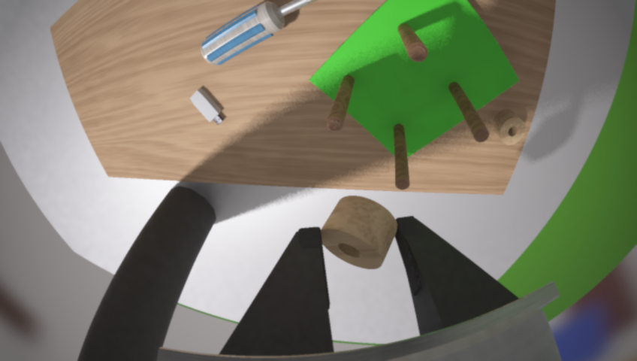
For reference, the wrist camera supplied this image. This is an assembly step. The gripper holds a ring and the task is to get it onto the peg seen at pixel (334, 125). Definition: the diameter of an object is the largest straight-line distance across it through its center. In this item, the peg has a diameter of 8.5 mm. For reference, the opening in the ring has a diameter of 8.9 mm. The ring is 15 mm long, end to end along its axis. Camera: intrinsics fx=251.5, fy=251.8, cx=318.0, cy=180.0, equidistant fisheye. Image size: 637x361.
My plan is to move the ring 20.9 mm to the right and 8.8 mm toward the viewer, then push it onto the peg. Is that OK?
No. That move goes the wrong way. Swing the ring's back end 17° to the right and 9° toward the viewer, pivoting on its leading end. Shift the ring 20.9 mm to the left and 8.8 mm toward the viewer. Then guide it straight on.

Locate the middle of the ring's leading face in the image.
(366, 217)

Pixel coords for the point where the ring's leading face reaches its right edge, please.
(396, 231)

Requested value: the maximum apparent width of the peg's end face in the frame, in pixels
13 px

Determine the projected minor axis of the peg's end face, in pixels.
10 px

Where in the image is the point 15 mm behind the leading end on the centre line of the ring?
(349, 250)

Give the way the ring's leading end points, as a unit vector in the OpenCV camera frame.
[0.49, -0.69, 0.53]

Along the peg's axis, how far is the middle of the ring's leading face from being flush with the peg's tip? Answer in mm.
44.4 mm

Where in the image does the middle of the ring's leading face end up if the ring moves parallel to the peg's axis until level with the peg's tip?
(373, 147)
